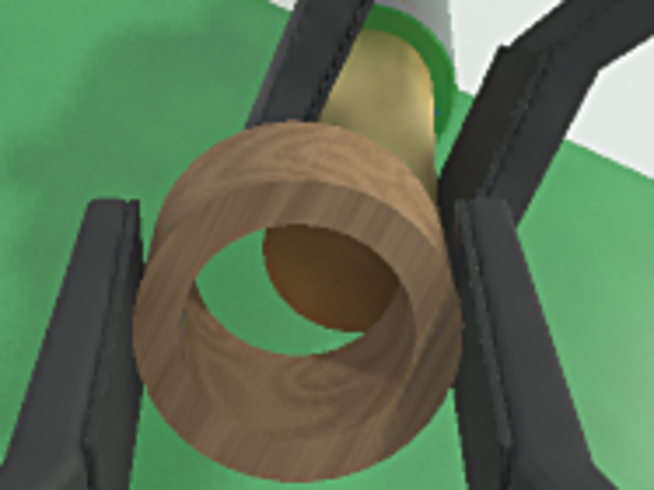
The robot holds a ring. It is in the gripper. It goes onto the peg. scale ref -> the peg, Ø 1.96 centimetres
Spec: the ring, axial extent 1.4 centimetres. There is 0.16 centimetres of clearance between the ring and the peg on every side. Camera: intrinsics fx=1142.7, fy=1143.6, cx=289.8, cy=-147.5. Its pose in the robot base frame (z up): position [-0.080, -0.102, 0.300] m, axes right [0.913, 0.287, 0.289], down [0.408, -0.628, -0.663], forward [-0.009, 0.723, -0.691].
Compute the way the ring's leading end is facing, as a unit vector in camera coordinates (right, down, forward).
[0.01, -0.16, 0.99]
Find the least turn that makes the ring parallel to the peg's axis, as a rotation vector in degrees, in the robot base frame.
[4, -2, -4]
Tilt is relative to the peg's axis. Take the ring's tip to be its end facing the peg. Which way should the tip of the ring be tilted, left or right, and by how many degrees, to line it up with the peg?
Right, 5.2 degrees
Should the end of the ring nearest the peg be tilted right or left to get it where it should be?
right
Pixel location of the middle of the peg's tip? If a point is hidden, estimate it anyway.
[350, 253]
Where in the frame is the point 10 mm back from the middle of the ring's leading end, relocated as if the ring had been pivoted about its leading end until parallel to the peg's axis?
[288, 314]
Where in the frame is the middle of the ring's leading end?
[297, 259]
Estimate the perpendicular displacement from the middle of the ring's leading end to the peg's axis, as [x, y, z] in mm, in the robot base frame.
[5.3, 1.0, 1.7]
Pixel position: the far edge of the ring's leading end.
[281, 391]
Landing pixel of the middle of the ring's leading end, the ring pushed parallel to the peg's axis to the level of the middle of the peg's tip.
[299, 248]
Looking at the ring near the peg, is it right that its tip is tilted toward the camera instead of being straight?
No
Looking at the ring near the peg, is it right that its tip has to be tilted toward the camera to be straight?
Yes
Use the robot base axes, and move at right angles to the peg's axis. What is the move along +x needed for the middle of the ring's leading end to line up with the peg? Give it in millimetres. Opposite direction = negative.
5.3
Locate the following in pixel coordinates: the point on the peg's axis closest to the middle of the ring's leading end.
[349, 264]
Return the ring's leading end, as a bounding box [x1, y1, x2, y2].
[151, 120, 443, 391]
